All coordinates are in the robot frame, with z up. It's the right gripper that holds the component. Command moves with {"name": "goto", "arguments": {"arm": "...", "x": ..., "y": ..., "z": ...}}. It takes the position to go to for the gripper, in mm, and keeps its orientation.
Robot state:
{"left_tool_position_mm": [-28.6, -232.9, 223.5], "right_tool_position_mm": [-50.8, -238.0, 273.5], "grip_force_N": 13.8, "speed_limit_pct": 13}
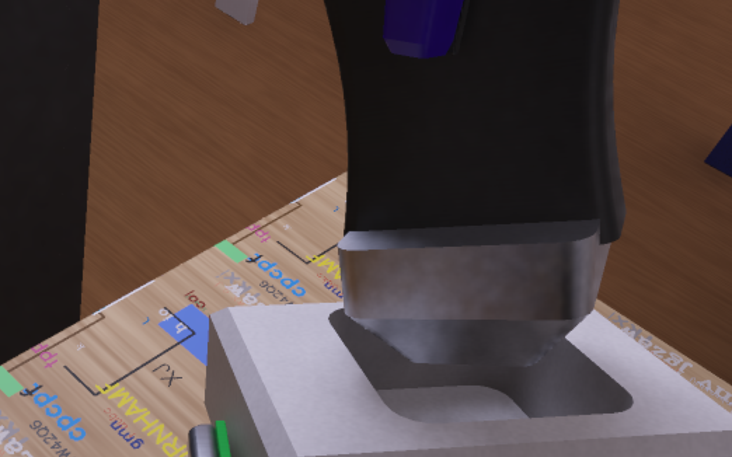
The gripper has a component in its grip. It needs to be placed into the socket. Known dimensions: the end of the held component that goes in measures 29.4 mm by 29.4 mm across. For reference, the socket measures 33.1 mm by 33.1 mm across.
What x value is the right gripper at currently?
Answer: -50.8 mm

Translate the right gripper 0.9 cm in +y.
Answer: {"name": "goto", "arguments": {"arm": "right", "x": -50.8, "y": -229.0, "z": 273.5}}
